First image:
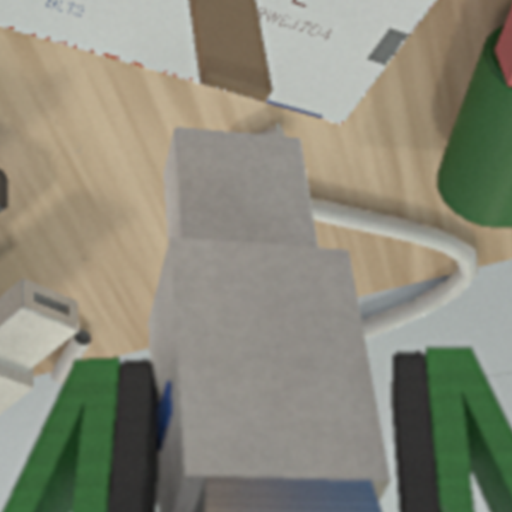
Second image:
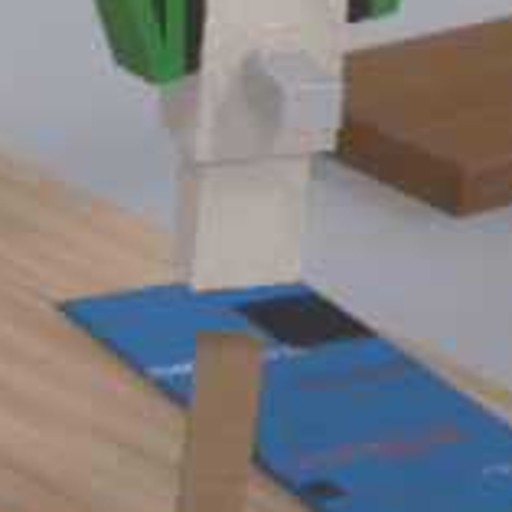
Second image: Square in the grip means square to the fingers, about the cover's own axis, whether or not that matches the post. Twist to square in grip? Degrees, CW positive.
-16°
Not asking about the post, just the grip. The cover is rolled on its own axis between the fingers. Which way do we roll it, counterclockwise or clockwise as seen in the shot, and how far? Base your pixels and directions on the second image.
Counterclockwise, 16°
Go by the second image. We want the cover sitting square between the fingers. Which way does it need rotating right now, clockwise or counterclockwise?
It needs rotating counterclockwise, by 16°.
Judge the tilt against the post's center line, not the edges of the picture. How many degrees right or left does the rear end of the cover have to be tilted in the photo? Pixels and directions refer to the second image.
2° right.
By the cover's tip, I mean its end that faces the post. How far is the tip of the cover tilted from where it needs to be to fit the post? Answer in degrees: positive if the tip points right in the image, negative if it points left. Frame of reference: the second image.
+2°
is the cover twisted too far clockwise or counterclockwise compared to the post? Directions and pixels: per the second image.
counterclockwise
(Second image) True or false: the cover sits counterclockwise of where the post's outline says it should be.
True.
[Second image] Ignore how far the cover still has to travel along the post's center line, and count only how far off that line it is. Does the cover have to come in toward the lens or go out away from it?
out
